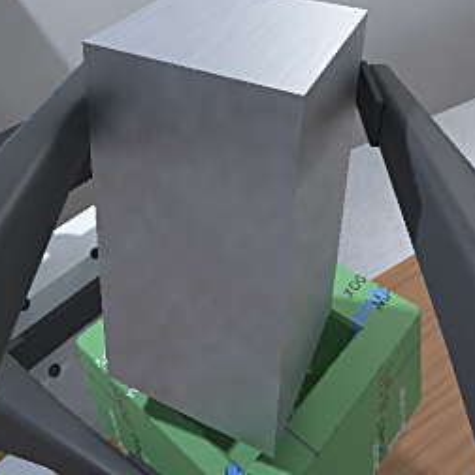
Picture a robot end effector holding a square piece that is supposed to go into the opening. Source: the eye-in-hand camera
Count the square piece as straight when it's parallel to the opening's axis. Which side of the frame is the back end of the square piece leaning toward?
Right
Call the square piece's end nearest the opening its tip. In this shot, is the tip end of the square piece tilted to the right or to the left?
It's tilted to the left.
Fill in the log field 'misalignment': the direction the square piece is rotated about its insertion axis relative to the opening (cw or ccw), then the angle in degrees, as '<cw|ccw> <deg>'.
ccw 19
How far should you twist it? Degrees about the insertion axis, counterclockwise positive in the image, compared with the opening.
-19
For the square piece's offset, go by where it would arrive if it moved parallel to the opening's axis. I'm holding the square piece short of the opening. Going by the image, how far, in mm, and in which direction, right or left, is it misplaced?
3.2 mm, left
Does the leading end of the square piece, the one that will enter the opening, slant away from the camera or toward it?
away
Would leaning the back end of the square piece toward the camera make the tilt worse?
Yes
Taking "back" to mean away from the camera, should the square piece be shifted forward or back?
back
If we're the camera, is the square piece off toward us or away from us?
toward us
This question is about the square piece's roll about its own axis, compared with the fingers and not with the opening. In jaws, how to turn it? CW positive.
-24°
